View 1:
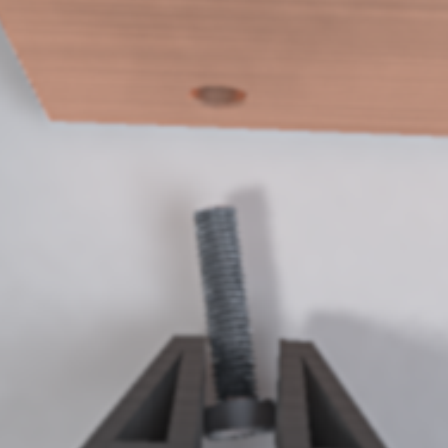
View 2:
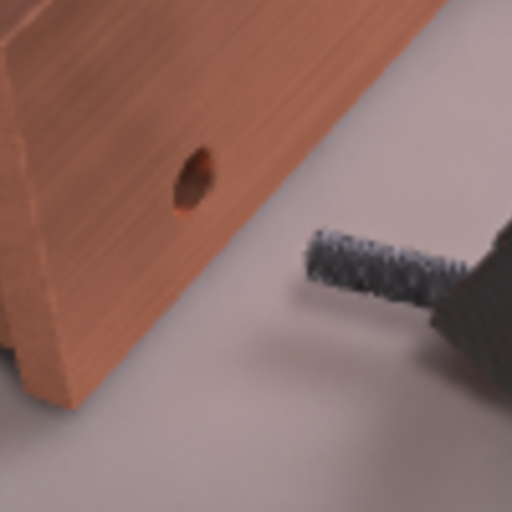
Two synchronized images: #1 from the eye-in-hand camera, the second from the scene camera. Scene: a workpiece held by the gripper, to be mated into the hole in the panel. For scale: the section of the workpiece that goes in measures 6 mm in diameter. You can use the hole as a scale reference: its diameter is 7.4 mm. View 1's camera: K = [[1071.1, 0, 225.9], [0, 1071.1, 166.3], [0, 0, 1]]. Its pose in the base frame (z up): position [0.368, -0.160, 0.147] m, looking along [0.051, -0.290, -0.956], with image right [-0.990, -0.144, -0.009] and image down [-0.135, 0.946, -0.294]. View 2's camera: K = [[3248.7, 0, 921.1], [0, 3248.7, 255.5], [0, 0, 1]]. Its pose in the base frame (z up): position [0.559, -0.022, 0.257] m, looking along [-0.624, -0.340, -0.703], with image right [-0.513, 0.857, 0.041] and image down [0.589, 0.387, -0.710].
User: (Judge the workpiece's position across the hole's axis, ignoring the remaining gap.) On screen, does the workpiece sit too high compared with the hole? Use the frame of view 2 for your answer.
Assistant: No

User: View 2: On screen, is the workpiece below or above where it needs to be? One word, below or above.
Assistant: below

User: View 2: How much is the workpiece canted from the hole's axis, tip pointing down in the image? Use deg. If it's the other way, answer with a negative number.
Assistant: 7

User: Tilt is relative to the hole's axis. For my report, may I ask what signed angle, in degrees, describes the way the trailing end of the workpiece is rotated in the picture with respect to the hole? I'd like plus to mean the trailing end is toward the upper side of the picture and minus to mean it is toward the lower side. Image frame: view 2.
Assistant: +7°

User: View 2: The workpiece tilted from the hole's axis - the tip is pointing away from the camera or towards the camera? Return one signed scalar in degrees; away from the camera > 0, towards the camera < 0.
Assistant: -6

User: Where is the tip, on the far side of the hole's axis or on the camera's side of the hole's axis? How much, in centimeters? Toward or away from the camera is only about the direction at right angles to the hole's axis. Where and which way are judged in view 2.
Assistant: far side, 0.35 cm

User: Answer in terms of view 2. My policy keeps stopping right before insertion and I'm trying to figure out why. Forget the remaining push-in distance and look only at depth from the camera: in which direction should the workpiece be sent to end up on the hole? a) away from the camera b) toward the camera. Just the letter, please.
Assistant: b
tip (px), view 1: (214, 210)
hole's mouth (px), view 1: (218, 97)
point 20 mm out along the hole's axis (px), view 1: (210, 246)
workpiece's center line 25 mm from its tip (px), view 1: (237, 404)
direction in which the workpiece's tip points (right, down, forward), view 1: [-0.12, -0.95, 0.29]
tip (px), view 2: (314, 254)
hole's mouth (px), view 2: (196, 182)
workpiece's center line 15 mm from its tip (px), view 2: (445, 285)
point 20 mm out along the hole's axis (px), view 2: (356, 243)
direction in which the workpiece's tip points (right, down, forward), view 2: [-0.96, -0.22, 0.17]
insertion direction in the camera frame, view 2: [-0.90, -0.33, 0.28]
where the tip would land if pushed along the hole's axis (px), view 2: (201, 211)
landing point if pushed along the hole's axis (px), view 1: (219, 109)
